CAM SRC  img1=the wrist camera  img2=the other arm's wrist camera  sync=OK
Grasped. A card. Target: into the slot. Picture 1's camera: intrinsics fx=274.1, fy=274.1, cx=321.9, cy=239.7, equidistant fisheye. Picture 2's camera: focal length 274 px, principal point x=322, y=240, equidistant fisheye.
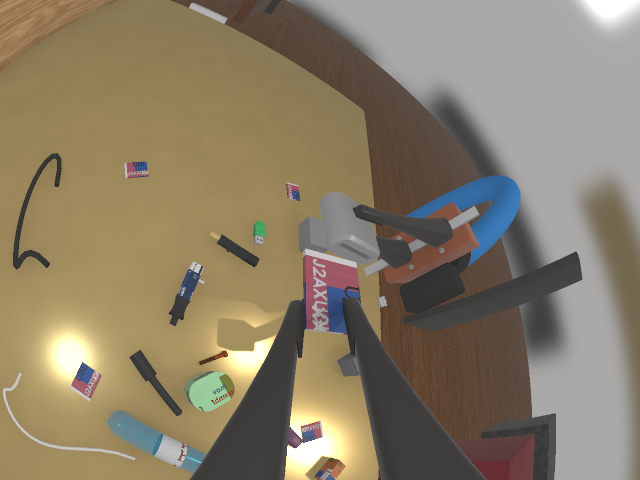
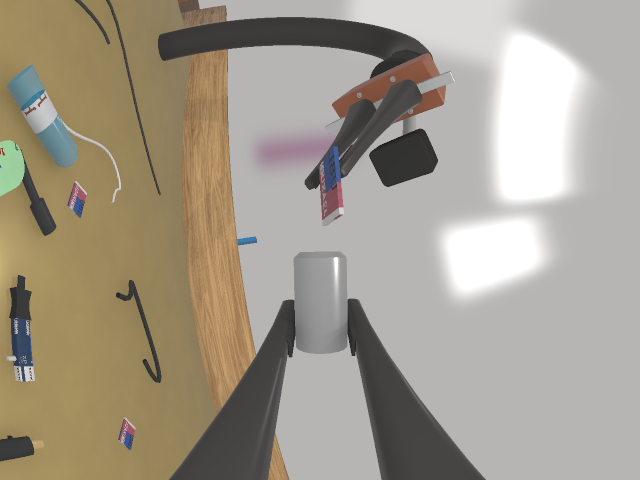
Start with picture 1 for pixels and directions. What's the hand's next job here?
Tilt the card's back end 5 deg to the right and 2 deg away from the viewer, pivoting on its leading end. Turn it 17 deg clockwise, as seen from its back end. Shift the card 11.8 mm to the right and 26.2 mm away from the viewer. Then slide it straight in.

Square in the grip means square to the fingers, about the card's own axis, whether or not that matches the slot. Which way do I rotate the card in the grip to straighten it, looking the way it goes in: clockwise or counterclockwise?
counterclockwise

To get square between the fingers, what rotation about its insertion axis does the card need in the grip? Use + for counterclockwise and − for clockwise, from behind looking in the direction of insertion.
31°
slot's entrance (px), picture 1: x=356, y=251
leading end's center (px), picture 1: x=330, y=256
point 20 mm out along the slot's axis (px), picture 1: x=364, y=286
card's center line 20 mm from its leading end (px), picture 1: x=333, y=302
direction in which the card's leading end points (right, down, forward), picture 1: [-0.04, -0.81, 0.58]
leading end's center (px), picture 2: x=332, y=220
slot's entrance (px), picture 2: x=323, y=252
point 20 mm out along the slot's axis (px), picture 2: x=322, y=196
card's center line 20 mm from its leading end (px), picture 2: x=329, y=179
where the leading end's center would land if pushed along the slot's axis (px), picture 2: x=333, y=253
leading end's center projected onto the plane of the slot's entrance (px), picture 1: x=325, y=227
